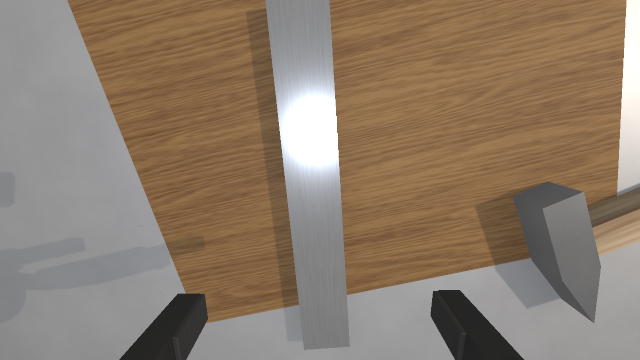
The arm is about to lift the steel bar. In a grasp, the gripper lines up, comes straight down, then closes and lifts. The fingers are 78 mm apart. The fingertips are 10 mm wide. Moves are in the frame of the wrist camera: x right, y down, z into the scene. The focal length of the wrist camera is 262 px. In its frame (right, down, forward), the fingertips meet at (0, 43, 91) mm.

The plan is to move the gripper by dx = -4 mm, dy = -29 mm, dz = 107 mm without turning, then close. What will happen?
It's held firmly, and lifts cleanly.

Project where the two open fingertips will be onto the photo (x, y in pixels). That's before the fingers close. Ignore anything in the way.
(263, 199) and (366, 198)

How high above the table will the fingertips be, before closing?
8 mm

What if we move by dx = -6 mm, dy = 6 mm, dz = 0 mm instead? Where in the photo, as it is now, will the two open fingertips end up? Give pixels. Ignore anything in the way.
(190, 323) and (414, 320)

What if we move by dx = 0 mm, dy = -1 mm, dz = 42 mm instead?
(243, 263) and (397, 261)

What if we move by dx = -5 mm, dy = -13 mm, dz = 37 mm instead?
(230, 242) and (389, 240)

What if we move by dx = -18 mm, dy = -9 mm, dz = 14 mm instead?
(178, 266) and (372, 264)

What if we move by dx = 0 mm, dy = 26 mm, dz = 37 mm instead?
(239, 323) and (399, 320)

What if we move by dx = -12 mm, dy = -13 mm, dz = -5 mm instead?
(163, 272) and (399, 269)

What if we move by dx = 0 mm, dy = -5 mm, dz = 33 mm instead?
(236, 262) and (401, 260)

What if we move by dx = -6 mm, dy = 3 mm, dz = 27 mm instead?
(220, 283) and (393, 281)
